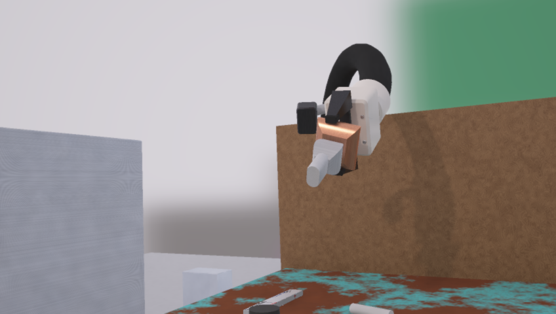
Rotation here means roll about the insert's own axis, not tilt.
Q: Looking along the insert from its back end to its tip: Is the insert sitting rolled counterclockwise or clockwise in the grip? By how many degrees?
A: counterclockwise, 12 degrees
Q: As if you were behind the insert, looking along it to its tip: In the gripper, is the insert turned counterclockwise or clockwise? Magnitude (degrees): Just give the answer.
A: counterclockwise, 12 degrees
